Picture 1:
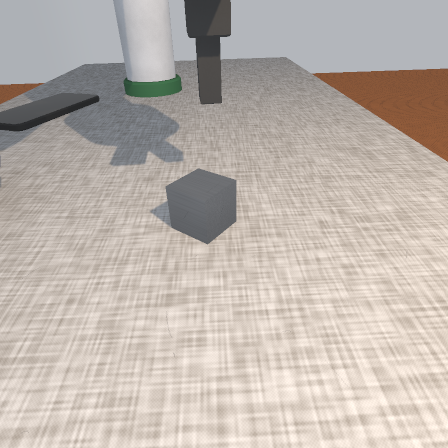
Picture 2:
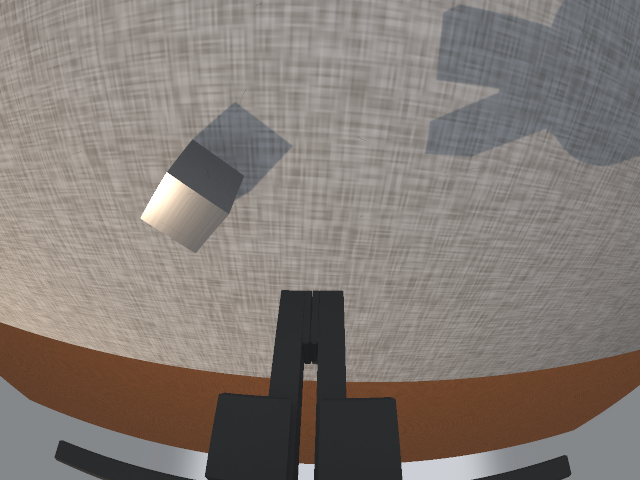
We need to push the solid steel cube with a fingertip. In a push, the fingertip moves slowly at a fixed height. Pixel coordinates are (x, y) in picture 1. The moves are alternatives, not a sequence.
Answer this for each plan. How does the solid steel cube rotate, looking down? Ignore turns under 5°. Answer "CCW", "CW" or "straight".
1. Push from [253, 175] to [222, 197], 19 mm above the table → CW
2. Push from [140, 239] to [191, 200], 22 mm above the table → straight
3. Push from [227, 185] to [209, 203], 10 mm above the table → straight
